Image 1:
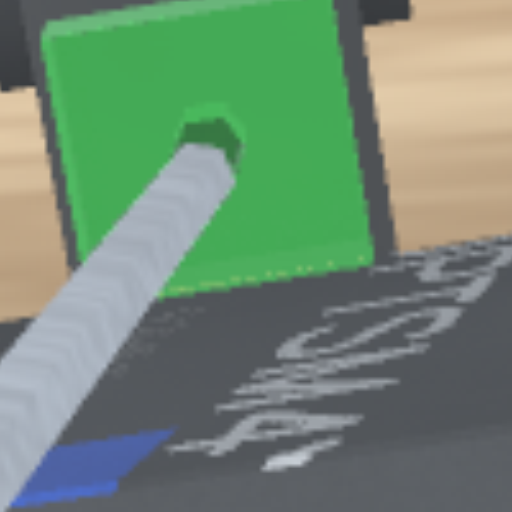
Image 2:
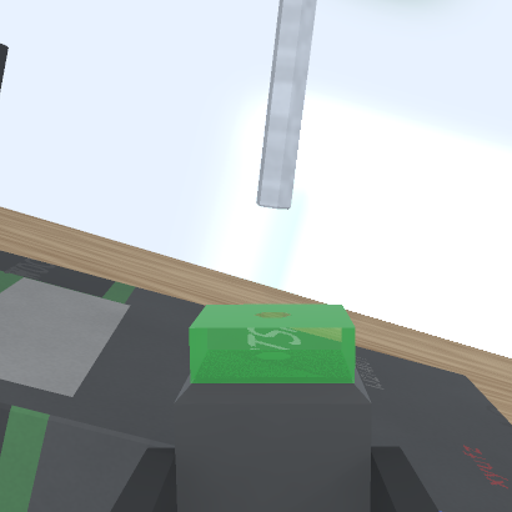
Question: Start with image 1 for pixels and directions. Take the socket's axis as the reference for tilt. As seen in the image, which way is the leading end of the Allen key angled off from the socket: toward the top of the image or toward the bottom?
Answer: bottom
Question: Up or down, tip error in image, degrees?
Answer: Down 2°
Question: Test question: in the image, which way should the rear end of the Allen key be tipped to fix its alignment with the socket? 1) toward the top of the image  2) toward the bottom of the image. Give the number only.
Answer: 2
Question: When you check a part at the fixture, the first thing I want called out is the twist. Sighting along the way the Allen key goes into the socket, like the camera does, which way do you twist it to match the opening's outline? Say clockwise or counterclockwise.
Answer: counterclockwise
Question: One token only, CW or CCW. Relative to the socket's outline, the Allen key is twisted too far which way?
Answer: CW
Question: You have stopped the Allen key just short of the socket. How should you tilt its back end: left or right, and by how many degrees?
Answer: Right, 8°
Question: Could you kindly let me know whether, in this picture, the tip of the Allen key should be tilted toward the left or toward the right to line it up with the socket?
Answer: The tip should be tilted toward the left.
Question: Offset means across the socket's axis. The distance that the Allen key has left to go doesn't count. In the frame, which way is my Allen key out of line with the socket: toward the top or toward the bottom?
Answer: top
